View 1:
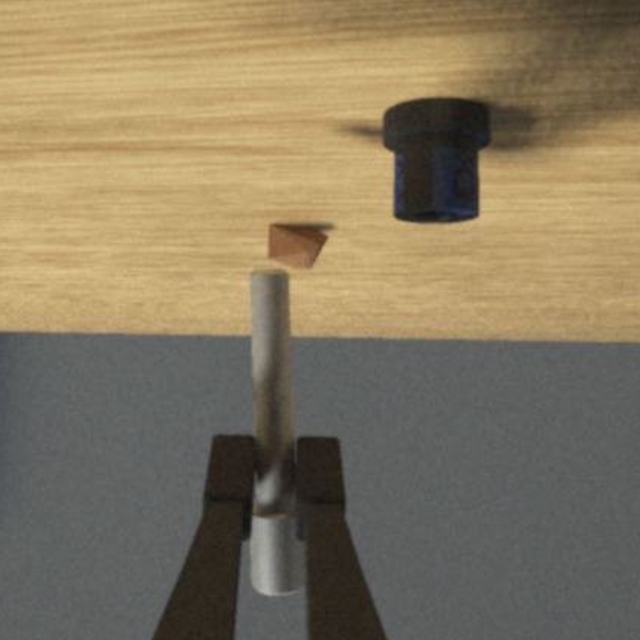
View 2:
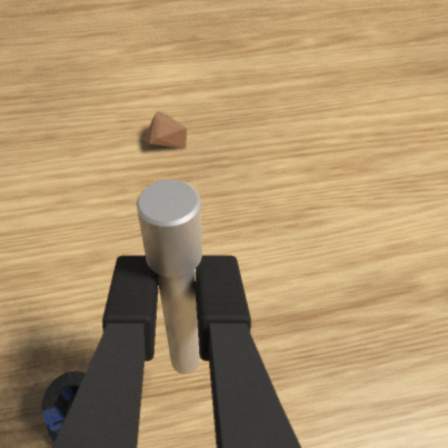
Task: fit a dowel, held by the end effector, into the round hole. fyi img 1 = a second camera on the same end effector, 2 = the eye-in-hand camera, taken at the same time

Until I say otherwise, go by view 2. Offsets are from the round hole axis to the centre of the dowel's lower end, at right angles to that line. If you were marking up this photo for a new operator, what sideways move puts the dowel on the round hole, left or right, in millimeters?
Left, 29 mm
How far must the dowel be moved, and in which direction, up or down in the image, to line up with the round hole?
7 mm down
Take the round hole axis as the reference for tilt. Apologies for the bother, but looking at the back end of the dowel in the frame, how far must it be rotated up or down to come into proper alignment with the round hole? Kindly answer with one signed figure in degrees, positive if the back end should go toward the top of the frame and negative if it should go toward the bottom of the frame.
-8°
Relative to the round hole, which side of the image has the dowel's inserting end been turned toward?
Right
